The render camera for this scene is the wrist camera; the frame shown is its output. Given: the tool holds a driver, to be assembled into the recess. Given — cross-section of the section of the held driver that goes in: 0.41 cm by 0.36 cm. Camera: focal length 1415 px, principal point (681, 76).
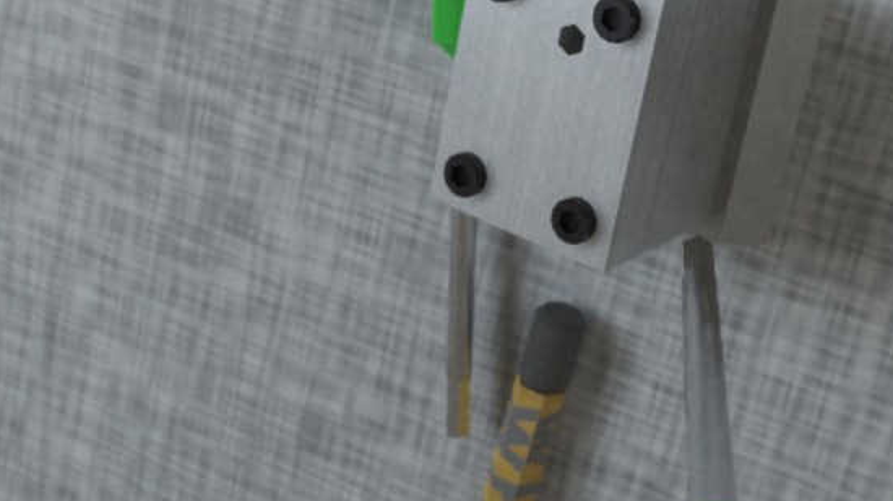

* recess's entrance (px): (571, 39)
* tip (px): (696, 249)
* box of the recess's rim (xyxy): [558, 23, 585, 55]
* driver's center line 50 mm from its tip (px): (710, 465)
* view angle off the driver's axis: 22.2°
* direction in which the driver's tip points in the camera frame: [-0.01, -0.26, 0.96]
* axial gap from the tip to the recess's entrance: 2.6 mm
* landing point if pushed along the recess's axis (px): (706, 244)
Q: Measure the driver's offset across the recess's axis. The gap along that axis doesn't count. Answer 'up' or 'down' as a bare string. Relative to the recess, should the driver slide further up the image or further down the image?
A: up
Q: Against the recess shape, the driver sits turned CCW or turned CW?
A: CCW
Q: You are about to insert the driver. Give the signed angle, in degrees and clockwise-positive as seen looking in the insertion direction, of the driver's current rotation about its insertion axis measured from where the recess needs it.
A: -8.9°
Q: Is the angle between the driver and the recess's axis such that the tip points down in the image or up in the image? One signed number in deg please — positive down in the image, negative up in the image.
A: -16.5
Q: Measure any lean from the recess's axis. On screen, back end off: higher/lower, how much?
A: Lower, 16.5°
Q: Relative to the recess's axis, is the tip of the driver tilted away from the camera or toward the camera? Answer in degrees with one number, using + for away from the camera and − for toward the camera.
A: 24.5
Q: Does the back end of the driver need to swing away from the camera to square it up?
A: Yes
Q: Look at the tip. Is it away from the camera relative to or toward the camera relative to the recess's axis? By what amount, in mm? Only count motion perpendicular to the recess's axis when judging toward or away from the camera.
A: toward, 8.9 mm
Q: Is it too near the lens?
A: Yes
